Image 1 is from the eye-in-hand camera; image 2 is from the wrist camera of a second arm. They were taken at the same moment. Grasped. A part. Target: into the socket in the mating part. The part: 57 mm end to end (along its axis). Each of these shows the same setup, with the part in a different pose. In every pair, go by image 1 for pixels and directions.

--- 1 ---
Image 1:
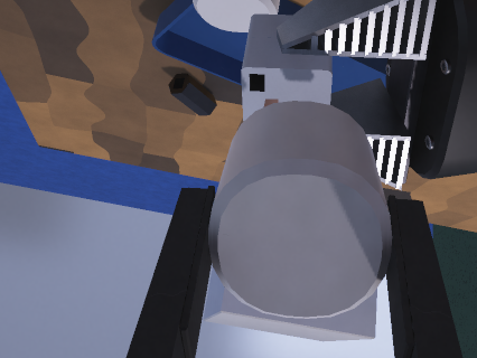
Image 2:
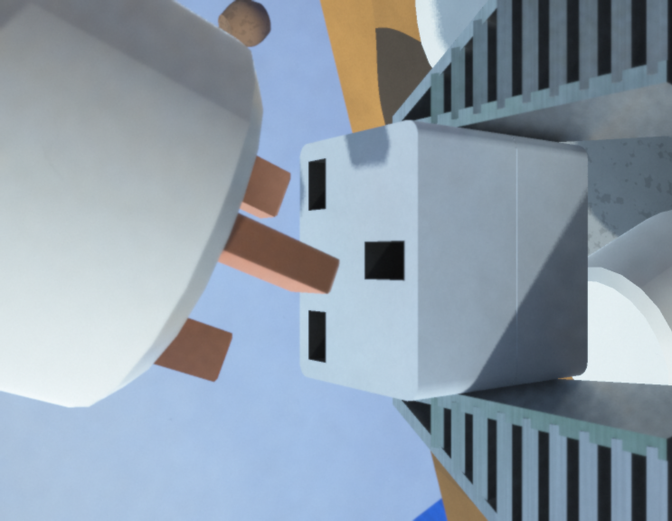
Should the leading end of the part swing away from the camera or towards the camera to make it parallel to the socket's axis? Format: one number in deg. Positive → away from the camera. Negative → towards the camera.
-22

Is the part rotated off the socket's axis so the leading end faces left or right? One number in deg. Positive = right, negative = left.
0

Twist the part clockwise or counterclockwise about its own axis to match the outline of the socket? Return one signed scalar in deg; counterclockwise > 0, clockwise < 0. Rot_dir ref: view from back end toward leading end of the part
0
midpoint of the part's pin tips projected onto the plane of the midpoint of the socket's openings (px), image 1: (301, 114)
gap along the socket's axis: 12.7 mm

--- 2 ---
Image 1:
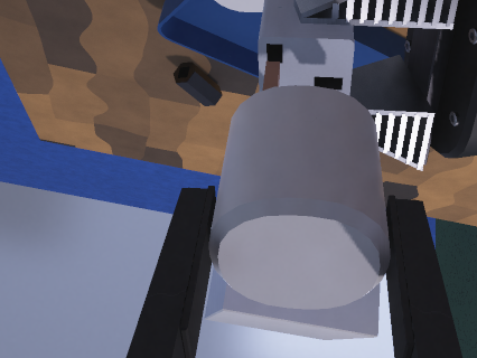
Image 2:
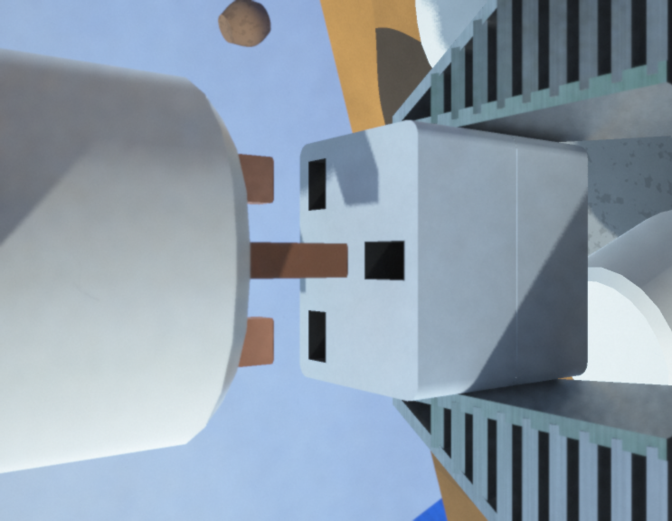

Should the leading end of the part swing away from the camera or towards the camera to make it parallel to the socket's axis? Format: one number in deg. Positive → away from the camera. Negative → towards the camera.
0

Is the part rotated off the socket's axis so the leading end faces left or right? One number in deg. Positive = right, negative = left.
0

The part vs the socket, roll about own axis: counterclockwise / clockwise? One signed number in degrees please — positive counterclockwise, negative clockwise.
0
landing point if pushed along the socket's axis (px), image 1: (304, 82)
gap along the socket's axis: 7.5 mm

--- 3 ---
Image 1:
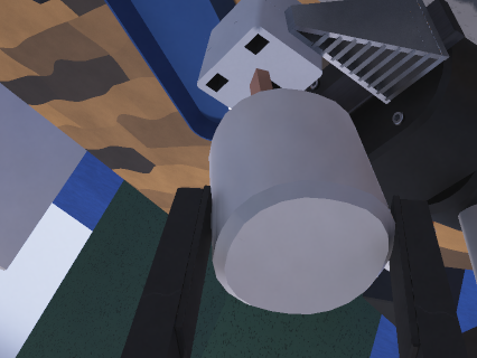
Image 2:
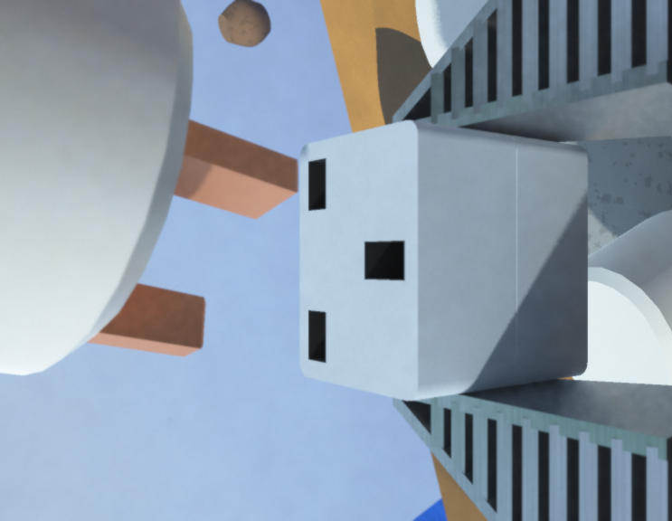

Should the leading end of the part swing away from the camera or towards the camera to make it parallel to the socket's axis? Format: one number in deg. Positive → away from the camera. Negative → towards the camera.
-9

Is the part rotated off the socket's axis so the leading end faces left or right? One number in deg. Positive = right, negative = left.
-10

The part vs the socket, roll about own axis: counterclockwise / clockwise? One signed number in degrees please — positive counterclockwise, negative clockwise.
19
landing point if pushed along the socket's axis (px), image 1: (279, 77)
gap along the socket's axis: 17.8 mm
